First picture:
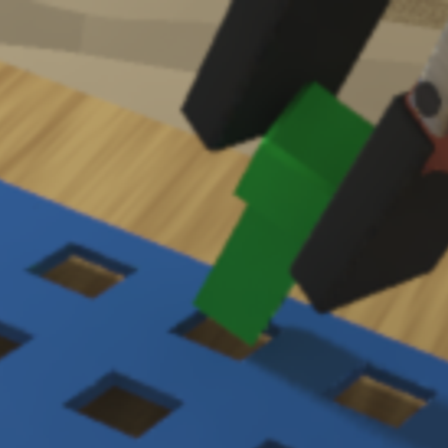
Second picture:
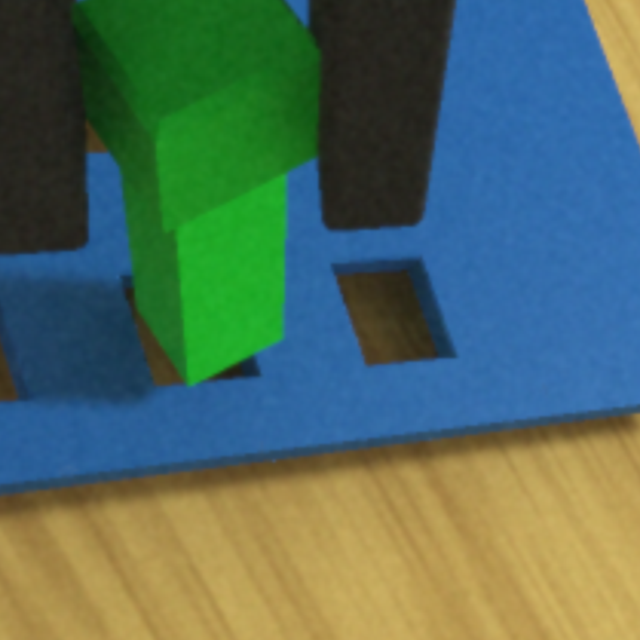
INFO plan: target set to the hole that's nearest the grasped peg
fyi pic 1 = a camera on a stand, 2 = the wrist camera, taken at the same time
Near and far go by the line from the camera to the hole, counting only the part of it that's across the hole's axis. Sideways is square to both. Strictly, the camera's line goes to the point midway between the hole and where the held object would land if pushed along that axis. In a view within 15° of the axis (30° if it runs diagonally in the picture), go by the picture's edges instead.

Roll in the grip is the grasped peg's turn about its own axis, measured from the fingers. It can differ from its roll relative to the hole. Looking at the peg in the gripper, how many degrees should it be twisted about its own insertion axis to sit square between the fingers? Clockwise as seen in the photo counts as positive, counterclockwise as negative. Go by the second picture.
27°
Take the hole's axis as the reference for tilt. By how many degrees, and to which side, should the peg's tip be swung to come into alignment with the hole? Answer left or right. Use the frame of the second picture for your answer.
24 degrees, left
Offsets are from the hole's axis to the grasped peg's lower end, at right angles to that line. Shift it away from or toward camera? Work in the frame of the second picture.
Away
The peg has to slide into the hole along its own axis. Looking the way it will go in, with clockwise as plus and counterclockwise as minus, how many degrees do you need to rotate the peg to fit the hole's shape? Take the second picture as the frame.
+9°
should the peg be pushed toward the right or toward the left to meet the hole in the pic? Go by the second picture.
toward the left
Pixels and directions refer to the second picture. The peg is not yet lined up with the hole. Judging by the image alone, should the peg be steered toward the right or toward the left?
Toward the left
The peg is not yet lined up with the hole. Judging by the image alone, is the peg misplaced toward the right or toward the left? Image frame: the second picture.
Toward the right
